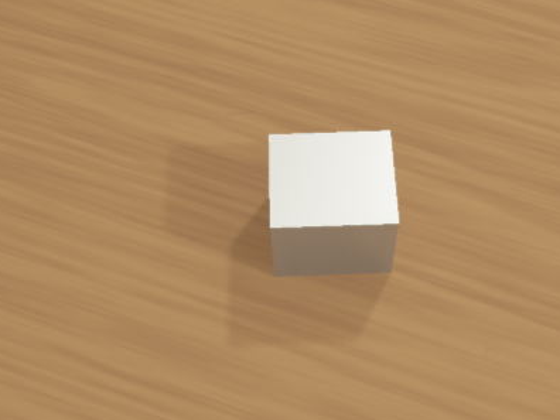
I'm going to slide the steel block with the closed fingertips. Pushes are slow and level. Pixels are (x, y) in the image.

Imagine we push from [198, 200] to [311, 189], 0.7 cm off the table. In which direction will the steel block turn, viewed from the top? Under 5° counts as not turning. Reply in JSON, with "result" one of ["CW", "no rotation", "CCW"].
{"result": "CW"}
